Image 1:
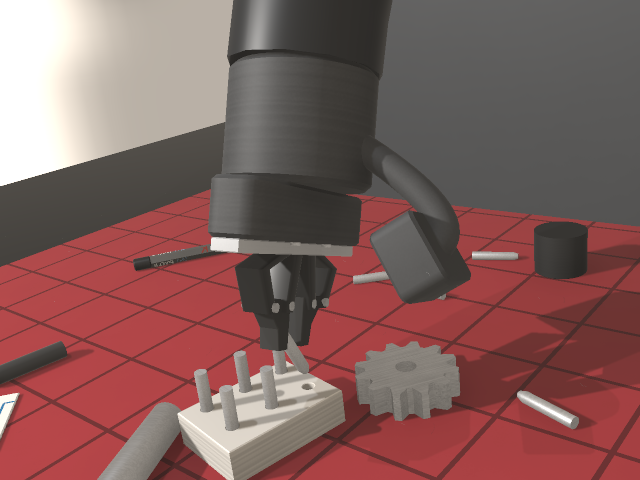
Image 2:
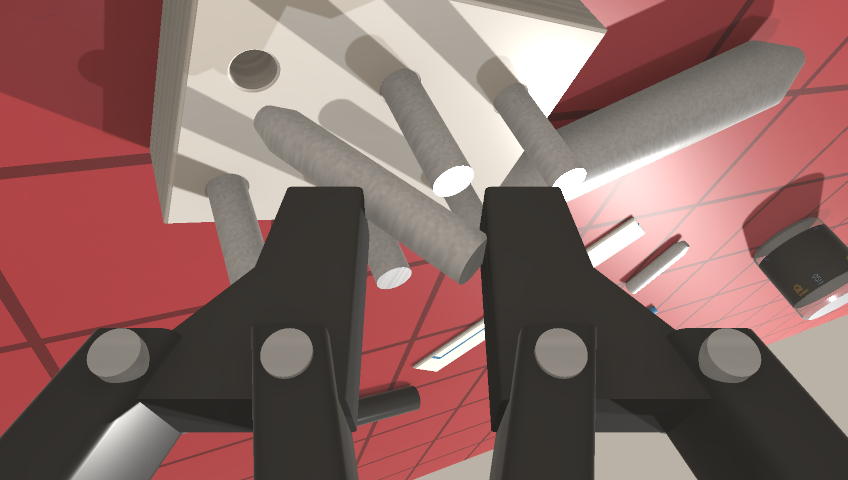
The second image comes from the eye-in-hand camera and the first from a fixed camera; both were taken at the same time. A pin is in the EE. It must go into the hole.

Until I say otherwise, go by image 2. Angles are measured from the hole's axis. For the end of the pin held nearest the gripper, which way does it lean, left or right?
right

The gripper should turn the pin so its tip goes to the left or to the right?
So the tip goes to the right.

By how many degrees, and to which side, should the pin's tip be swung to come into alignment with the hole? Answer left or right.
29 degrees, right

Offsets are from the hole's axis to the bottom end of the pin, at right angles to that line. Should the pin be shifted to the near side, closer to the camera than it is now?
Yes

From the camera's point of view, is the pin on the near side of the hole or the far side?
The far side.

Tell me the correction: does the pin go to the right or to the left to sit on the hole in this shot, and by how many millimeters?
To the right, 0.8 millimeters

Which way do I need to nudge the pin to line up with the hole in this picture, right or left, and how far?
Right, 0.8 mm

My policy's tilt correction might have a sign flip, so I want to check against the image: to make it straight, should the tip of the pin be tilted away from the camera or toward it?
The tip should be tilted away from the camera.
